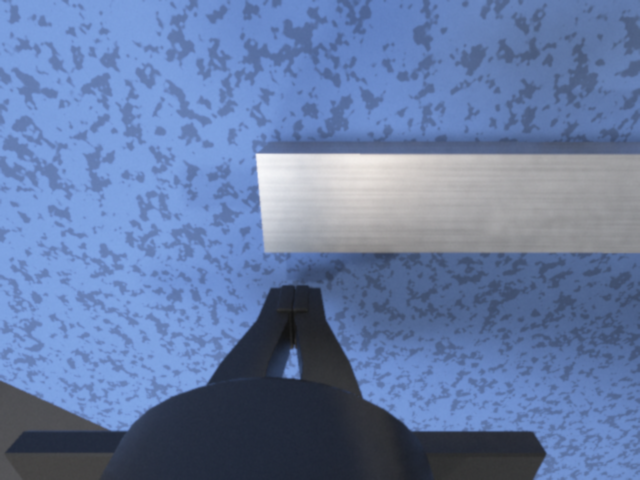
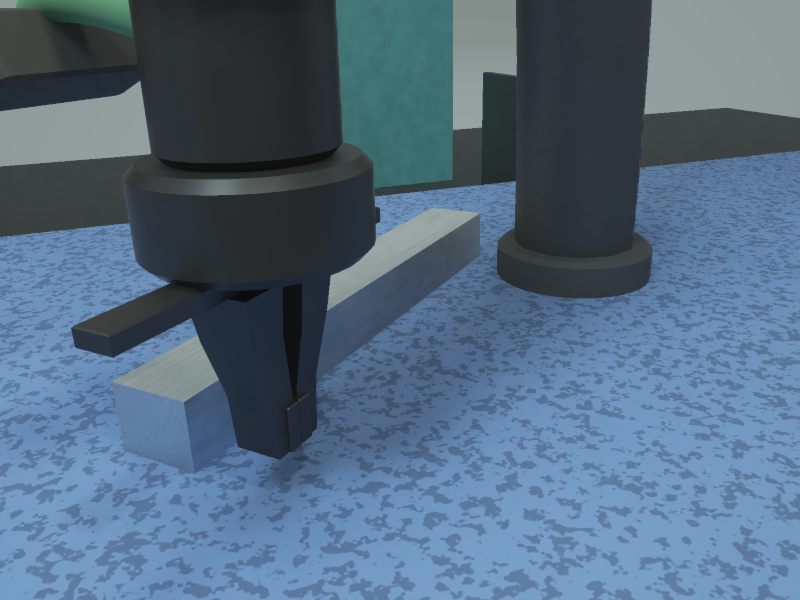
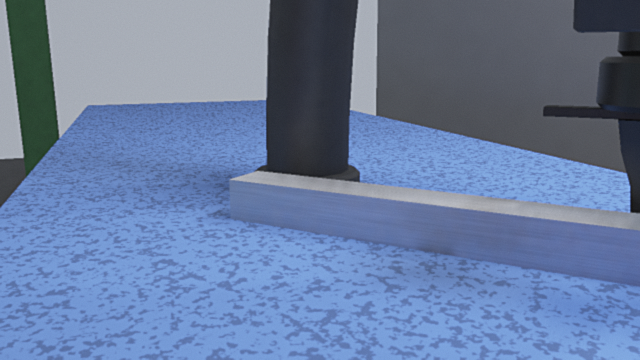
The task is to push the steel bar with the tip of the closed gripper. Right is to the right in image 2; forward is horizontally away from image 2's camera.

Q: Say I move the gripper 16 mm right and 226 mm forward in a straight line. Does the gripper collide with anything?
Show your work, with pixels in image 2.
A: Path of the gripper's tip: (278, 437) to (360, 239)
Height above the table: 18 mm to 18 mm
After 52 mm, a finger hits the steel bar at (280, 365).
Answer: Yes.
